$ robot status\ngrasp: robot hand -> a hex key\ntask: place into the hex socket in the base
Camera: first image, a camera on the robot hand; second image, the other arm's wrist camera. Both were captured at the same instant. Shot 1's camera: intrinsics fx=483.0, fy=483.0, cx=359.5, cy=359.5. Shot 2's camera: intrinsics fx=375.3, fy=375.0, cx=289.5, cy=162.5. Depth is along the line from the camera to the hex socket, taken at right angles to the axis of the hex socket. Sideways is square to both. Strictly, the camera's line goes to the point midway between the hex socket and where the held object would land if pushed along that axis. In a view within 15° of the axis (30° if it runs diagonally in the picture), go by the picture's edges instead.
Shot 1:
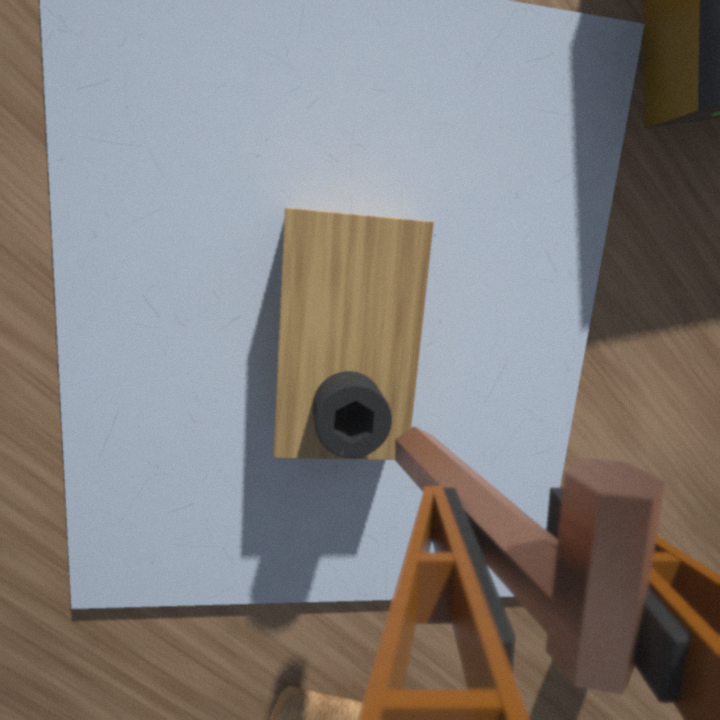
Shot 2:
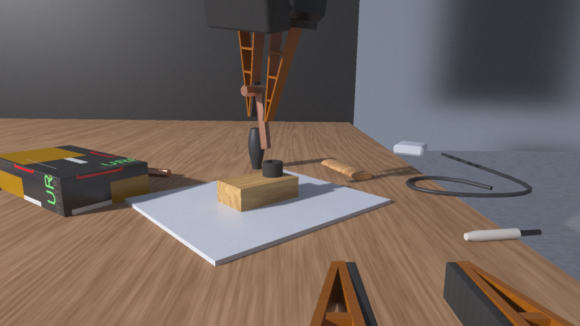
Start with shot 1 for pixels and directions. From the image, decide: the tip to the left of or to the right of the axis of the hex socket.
Right
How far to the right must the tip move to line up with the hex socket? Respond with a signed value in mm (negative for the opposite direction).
-9.0
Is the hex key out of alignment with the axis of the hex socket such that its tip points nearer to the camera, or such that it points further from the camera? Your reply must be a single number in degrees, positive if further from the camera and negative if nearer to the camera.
-5
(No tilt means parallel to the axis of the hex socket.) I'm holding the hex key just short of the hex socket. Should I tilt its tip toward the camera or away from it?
Away from the camera.
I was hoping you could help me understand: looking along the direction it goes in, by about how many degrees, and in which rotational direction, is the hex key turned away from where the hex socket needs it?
5° counterclockwise
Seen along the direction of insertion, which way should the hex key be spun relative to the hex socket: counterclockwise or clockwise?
It should be spun clockwise.
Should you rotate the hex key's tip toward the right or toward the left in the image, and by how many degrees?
Toward the right, 8°
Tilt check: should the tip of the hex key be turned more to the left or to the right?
right
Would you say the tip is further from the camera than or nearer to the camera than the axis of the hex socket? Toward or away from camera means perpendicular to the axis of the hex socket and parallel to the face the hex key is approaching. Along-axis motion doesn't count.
Further
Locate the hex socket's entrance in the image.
[354, 422]
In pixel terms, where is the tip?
[412, 446]
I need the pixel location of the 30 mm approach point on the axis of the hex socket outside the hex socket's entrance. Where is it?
[377, 485]
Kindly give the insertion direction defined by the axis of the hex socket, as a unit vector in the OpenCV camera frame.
[-0.14, -0.22, 0.97]
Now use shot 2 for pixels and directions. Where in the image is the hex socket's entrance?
[272, 161]
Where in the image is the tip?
[266, 148]
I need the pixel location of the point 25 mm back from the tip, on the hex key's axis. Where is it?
[263, 120]
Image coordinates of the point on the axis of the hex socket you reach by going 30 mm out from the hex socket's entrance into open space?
[272, 127]
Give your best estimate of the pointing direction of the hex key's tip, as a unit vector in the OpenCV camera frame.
[0.10, 0.99, 0.10]
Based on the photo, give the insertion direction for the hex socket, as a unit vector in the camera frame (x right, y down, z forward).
[-0.01, 0.98, 0.22]
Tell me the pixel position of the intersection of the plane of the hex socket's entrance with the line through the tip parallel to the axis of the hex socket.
[266, 159]
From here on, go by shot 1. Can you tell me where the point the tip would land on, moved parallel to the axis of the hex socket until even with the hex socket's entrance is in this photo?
[402, 430]
